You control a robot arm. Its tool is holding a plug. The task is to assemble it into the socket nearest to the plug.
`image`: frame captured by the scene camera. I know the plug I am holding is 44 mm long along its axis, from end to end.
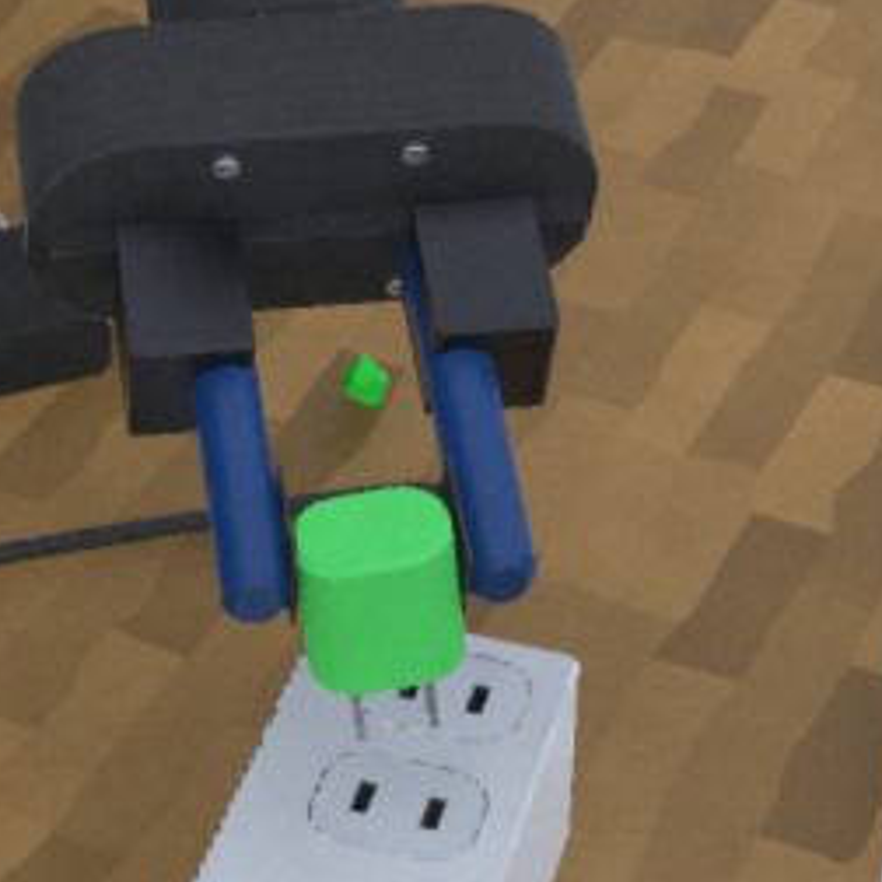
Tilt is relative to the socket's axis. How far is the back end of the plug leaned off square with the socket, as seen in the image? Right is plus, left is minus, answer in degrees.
-7.1°
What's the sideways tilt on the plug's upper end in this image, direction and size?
Left, 7.1°
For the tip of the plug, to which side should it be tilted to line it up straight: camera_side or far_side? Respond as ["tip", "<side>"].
["tip", "camera_side"]
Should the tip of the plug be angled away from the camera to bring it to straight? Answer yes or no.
no
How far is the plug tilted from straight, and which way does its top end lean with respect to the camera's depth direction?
2.8 degrees, top end toward the camera
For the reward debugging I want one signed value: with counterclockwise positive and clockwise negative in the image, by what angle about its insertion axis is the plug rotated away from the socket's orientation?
25.8°
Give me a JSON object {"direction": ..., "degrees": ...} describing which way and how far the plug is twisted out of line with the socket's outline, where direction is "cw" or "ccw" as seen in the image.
{"direction": "ccw", "degrees": 25.8}
